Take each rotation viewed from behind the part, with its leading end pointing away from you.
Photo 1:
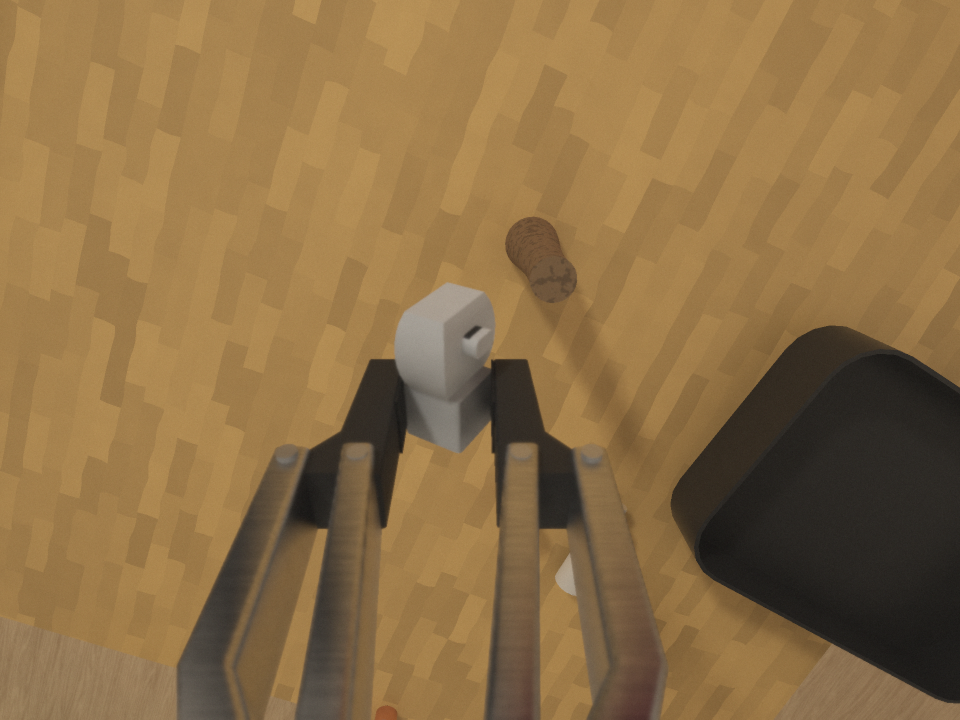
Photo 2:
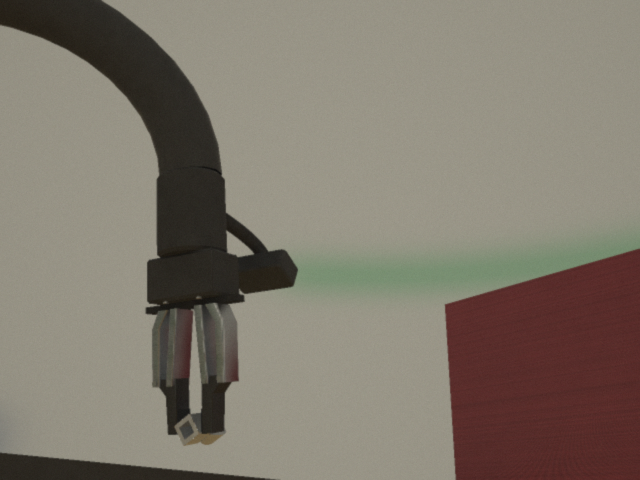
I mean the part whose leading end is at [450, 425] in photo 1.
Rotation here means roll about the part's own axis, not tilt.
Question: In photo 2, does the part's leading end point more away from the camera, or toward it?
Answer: Toward

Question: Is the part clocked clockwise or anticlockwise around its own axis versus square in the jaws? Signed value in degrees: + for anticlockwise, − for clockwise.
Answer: -30

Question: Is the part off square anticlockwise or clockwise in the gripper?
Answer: Clockwise

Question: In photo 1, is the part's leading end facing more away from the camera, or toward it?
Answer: Away
